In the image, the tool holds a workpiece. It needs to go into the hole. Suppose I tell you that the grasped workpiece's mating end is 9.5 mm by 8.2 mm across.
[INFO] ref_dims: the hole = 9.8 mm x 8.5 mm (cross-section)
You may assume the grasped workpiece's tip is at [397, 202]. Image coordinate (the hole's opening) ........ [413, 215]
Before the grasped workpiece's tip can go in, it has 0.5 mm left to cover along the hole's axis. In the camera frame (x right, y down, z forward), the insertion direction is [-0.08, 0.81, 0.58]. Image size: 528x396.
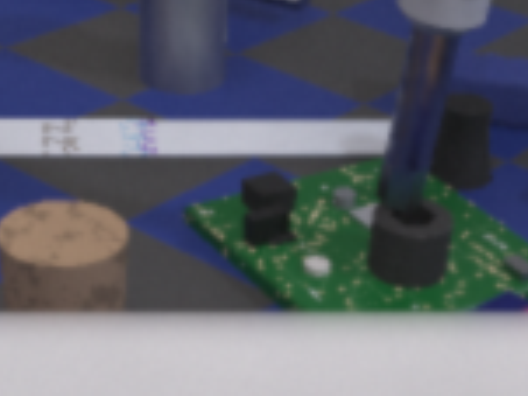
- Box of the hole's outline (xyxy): [390, 204, 436, 225]
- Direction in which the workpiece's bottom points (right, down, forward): [-0.16, 0.78, 0.61]
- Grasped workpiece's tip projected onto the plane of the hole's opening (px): [397, 204]
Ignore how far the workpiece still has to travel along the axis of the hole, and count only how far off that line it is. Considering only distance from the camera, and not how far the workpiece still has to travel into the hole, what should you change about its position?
Move it closer to the camera
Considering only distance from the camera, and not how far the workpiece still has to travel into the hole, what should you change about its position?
Move it closer to the camera
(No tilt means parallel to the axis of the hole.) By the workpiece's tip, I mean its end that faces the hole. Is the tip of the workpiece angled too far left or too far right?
Too far left
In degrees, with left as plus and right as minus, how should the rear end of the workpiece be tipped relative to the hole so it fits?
+5°
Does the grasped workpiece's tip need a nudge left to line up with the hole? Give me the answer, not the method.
No
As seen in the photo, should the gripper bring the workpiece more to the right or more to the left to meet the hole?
It should bring it more to the right.
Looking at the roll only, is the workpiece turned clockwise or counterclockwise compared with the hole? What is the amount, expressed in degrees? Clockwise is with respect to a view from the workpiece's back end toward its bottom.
Unclear from this view: somewhere between 21° clockwise and 14° counterclockwise. A closer look or another angle would help.
